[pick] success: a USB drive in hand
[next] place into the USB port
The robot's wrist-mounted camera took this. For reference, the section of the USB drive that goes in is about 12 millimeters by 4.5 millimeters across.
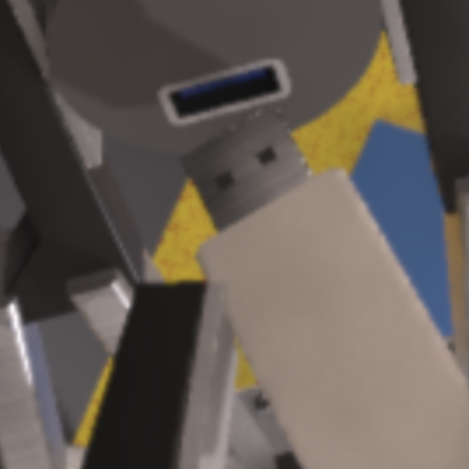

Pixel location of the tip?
[231, 138]
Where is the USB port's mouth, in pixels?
[225, 91]
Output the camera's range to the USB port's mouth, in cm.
14.6 cm
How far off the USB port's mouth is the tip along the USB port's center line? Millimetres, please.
3.7 mm
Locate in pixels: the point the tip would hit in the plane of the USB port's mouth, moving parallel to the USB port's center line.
[227, 113]
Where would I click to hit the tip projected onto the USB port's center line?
[229, 116]
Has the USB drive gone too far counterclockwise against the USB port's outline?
Yes
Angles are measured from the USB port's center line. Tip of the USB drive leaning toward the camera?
Yes
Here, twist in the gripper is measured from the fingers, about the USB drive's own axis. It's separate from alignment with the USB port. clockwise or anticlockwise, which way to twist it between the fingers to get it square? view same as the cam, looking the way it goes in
clockwise
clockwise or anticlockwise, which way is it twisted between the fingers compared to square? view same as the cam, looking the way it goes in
anticlockwise
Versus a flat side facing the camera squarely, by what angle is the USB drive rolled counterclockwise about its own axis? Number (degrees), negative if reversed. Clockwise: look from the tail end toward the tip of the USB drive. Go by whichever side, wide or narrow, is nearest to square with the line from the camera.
4
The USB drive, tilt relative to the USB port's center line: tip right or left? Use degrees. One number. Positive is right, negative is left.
-16
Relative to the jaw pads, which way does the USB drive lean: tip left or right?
left
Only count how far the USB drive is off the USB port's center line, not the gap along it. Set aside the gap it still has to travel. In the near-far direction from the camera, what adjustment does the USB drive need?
Move it nearer the camera.
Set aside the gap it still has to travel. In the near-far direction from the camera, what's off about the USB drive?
It's too far from the camera.
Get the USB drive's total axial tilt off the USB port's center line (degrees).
17
